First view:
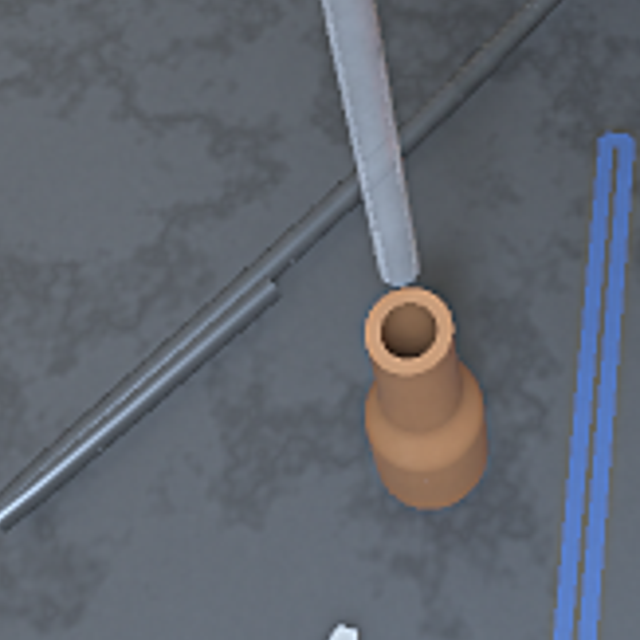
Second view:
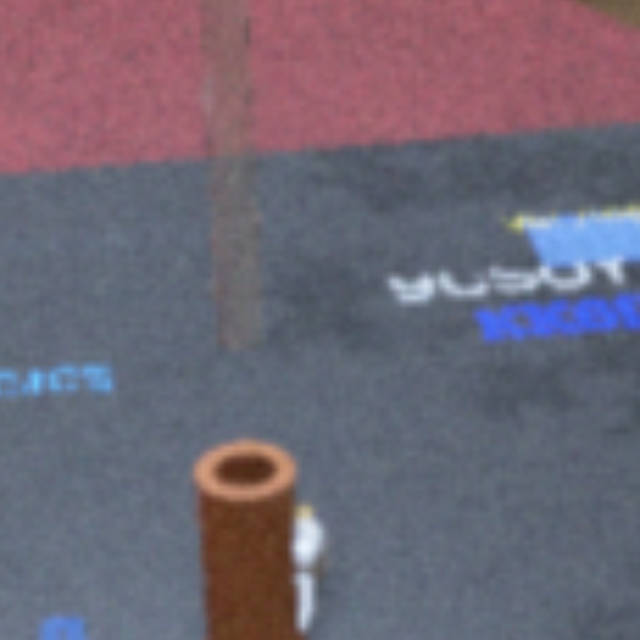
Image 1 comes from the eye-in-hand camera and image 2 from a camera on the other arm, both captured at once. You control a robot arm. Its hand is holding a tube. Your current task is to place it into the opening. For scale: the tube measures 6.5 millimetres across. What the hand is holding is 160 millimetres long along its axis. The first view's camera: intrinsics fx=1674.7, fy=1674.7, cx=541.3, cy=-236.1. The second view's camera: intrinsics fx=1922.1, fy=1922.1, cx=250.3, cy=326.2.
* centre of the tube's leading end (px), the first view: (399, 267)
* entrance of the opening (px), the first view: (408, 330)
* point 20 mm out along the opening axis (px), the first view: (400, 285)
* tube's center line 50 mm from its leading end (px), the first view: (371, 123)
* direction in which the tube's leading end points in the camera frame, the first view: [0.01, 0.63, 0.78]
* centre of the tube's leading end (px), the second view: (240, 339)
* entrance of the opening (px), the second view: (245, 470)
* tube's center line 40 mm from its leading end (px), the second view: (227, 81)
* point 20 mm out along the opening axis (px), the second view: (239, 356)
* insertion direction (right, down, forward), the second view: [0.04, 0.87, 0.49]
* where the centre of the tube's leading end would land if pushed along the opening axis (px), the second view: (246, 475)
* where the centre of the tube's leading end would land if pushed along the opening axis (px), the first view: (409, 321)

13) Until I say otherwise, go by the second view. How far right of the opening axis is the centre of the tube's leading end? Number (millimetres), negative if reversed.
0.2

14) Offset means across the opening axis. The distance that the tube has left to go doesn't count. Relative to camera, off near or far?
Near

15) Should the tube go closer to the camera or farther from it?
Farther

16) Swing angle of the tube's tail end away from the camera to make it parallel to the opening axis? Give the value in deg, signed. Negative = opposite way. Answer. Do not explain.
0
